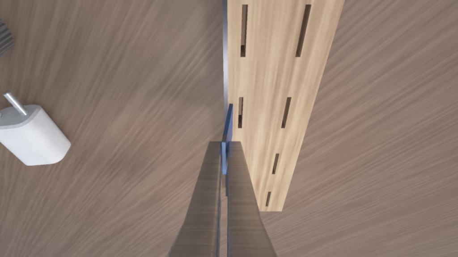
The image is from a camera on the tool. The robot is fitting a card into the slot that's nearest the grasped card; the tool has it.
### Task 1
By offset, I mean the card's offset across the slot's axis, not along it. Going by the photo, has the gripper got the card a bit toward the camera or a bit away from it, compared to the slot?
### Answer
A bit away from the camera, 3.9 mm.
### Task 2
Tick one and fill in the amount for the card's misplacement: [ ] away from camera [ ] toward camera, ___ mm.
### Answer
Away from camera, 3.9 mm
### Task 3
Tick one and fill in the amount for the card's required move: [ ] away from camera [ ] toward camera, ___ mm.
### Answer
Toward camera, 3.9 mm
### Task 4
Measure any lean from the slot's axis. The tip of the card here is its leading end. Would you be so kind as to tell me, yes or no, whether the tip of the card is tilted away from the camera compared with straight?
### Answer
Yes
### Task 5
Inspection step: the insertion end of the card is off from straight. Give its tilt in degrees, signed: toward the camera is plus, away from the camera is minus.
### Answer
-4°
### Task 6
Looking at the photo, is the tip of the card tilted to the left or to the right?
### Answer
To the right.
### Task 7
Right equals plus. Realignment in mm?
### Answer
5.7 mm
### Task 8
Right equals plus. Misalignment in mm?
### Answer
-5.7 mm
